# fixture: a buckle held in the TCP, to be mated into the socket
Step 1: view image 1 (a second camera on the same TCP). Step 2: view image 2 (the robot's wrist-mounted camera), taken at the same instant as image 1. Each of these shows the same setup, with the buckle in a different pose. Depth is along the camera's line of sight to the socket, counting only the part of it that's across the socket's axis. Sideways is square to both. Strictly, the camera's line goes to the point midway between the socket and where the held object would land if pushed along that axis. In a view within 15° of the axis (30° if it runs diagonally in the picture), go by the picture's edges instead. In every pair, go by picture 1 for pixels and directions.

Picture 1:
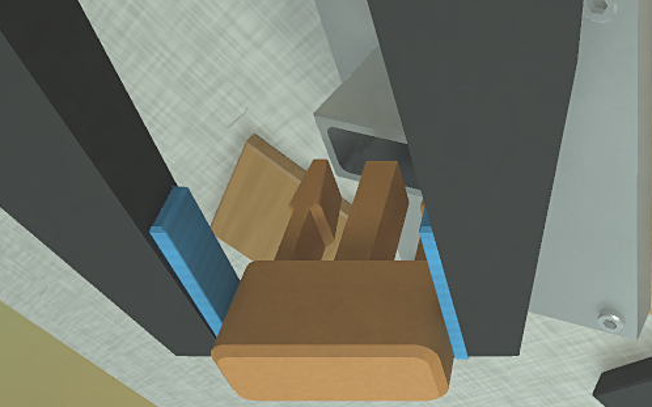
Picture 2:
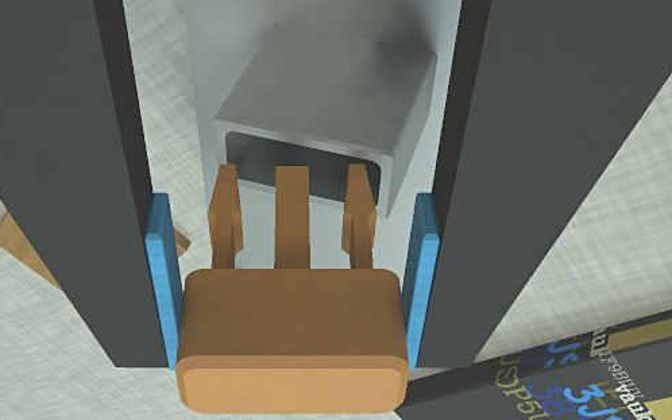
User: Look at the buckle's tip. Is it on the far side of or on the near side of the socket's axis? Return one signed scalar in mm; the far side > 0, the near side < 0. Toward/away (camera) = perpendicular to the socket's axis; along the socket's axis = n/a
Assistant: 0.3
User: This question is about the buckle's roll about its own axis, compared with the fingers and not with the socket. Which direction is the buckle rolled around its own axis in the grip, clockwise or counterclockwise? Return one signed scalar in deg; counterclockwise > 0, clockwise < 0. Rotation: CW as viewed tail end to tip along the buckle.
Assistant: 0
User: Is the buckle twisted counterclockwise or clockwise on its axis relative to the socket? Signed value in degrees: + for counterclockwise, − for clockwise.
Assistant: 0
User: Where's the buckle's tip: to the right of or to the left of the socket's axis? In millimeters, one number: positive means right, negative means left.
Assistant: -0.1
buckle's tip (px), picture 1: (389, 179)
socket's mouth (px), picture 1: (401, 164)
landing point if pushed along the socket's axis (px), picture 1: (400, 165)

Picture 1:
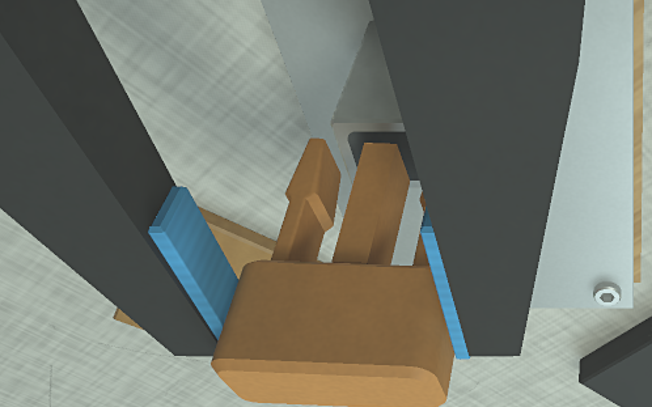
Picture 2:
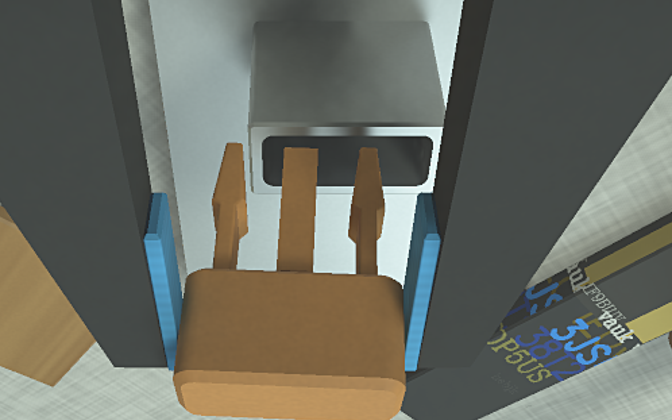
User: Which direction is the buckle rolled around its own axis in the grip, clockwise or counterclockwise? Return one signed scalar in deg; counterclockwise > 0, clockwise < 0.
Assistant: 0
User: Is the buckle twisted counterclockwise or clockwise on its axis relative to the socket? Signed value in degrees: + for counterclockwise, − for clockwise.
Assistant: 0
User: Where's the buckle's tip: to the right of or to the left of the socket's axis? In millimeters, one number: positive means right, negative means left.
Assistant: -5.8
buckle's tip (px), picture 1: (388, 160)
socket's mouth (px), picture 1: (435, 156)
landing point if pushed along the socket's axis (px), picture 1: (390, 154)

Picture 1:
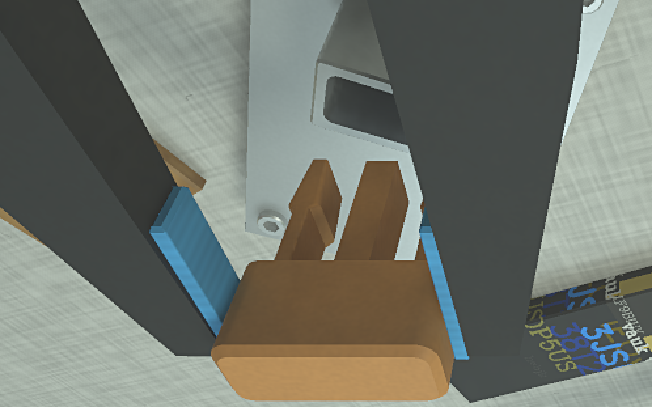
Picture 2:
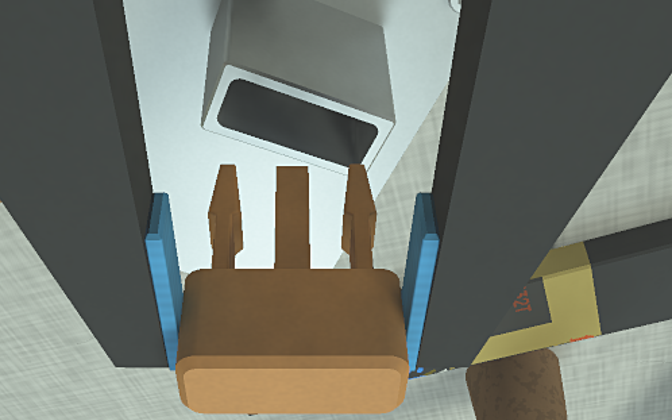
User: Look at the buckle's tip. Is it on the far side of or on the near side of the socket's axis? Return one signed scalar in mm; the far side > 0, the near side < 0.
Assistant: 2.4
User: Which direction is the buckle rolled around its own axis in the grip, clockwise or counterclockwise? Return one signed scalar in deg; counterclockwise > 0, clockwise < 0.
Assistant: 0
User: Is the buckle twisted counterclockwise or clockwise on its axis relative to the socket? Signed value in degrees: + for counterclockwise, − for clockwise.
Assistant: 22
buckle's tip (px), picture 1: (389, 179)
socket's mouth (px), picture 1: (404, 121)
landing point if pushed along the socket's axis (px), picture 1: (402, 134)

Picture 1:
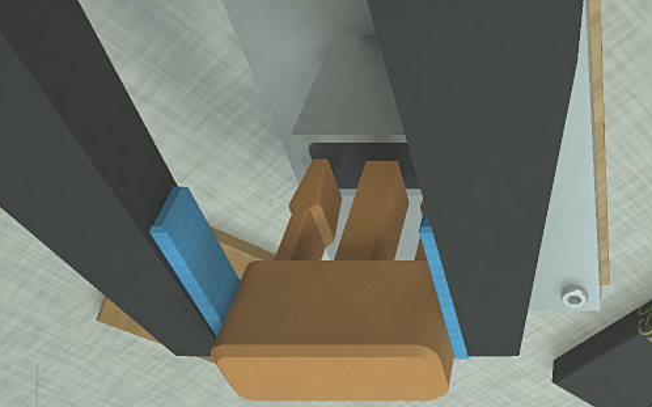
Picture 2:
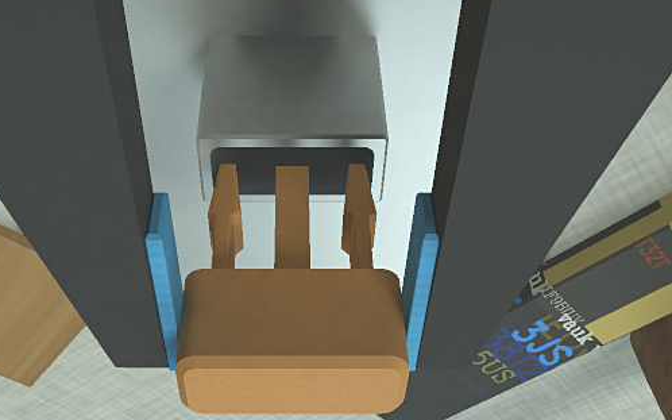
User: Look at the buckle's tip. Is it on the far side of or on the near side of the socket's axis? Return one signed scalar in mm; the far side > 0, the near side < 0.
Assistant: 0.0
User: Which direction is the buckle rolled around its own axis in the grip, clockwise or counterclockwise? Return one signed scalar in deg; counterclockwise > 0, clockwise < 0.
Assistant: 0
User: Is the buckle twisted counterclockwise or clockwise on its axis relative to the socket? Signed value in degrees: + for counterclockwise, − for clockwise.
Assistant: 0
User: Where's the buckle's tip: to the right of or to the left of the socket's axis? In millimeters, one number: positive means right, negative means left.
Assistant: 0.0
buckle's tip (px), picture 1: (389, 179)
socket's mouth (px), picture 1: (392, 166)
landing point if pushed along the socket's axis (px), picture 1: (392, 166)

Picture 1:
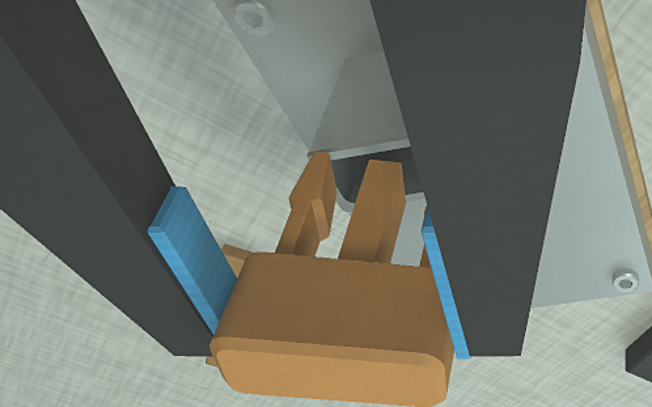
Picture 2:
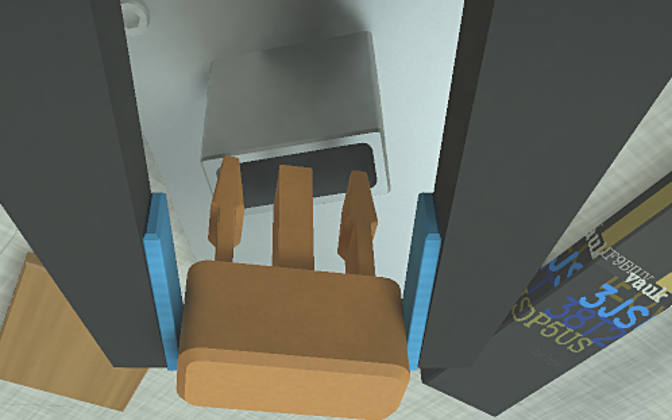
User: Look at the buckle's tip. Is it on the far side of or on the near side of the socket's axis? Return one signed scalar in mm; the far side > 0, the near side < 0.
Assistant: -2.3
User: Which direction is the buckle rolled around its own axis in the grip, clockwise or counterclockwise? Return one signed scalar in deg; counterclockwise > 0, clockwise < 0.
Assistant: -8
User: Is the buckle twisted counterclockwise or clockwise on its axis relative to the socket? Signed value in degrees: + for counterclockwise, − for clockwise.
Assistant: -19
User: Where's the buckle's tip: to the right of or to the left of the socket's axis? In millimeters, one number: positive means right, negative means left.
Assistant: -1.8
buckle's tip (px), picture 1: (388, 179)
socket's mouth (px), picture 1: (404, 172)
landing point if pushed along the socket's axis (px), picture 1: (395, 156)

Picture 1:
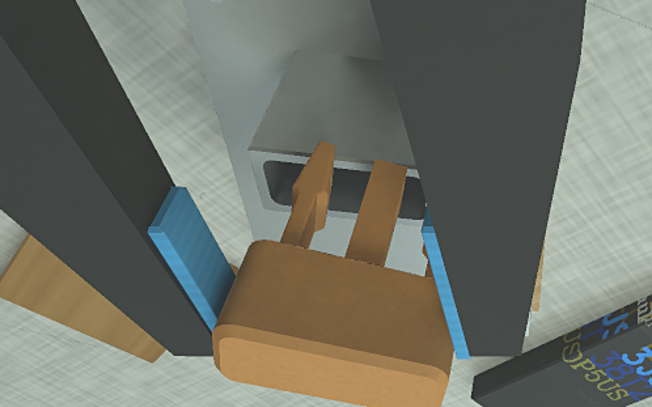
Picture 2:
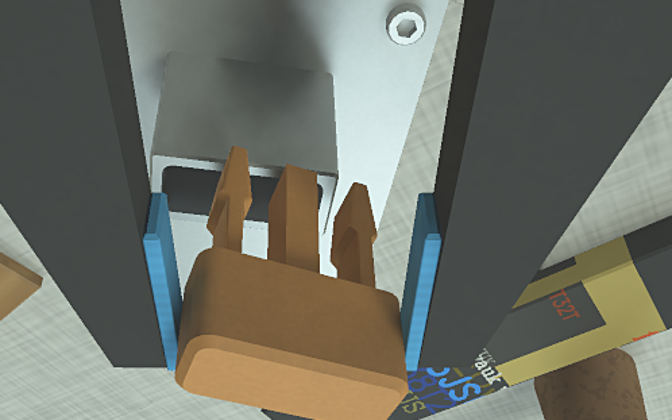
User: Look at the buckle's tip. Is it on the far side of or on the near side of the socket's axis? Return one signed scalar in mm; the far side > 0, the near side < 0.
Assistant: -6.2
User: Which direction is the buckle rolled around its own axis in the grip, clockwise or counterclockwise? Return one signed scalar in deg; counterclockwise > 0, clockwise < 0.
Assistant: -20
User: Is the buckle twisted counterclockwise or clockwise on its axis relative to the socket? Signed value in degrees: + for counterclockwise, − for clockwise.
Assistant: -12
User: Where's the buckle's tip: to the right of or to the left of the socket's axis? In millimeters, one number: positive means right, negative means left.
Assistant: 5.0
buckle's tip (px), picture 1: (389, 180)
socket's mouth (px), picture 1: (347, 191)
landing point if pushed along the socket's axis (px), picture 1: (391, 173)
